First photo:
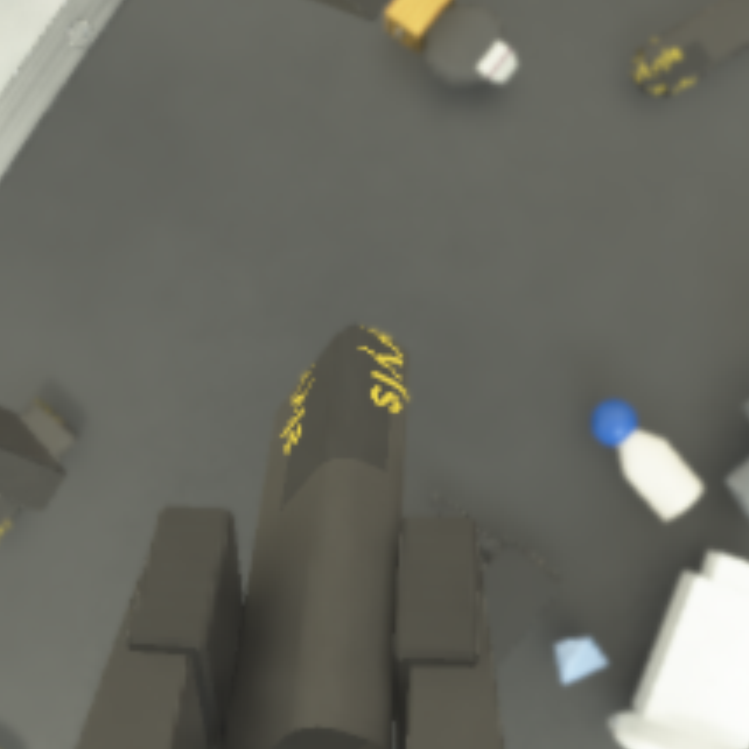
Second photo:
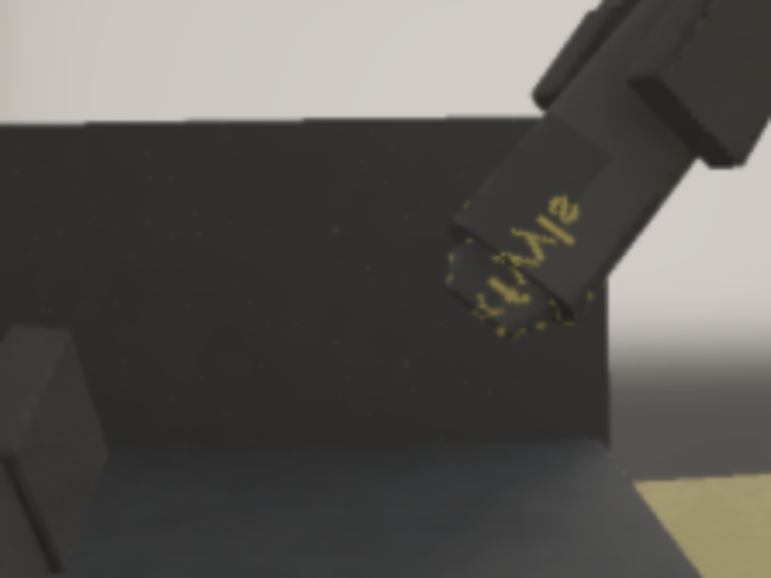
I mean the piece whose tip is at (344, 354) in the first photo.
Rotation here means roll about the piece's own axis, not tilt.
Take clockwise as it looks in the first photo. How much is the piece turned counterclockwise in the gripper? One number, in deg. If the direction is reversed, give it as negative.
-31.7
